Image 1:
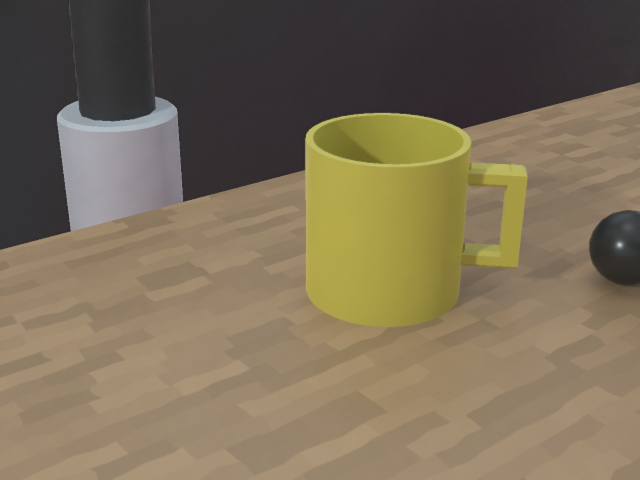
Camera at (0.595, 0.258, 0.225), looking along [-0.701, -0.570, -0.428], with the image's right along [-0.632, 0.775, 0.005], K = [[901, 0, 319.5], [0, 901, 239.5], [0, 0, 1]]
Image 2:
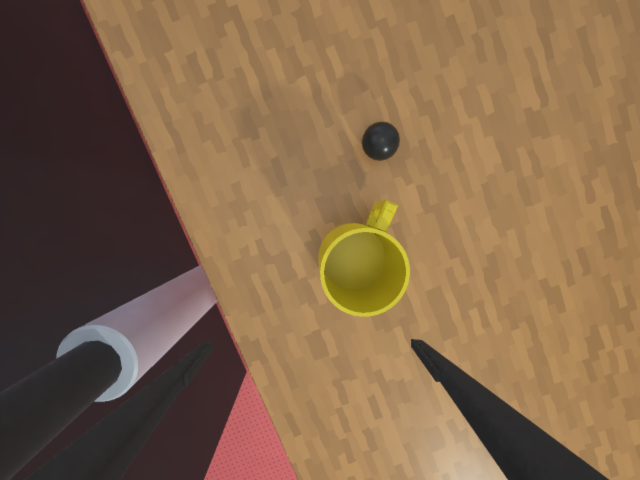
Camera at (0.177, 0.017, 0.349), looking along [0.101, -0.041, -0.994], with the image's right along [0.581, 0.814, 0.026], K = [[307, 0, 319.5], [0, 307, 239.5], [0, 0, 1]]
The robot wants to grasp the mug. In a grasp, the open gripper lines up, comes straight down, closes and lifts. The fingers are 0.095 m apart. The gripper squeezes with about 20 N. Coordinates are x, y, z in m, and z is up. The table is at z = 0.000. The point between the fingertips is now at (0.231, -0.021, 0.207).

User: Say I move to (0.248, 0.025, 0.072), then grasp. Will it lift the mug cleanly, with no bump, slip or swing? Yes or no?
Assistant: Yes

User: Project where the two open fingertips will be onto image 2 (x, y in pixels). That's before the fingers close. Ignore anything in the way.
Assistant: (312, 265) and (415, 264)

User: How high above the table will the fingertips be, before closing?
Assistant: 0.072 m

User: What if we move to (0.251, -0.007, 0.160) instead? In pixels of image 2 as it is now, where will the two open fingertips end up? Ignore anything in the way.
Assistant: (275, 323) and (423, 321)

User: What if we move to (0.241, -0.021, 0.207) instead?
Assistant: (226, 361) and (421, 358)

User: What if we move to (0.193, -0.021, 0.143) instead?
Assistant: (209, 259) and (350, 258)

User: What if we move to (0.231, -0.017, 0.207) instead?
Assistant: (220, 340) and (417, 338)

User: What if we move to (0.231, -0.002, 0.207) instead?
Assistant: (245, 323) and (442, 320)

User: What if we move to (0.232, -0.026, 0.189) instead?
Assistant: (218, 337) and (393, 335)

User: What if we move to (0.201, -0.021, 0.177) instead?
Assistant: (198, 280) and (365, 279)
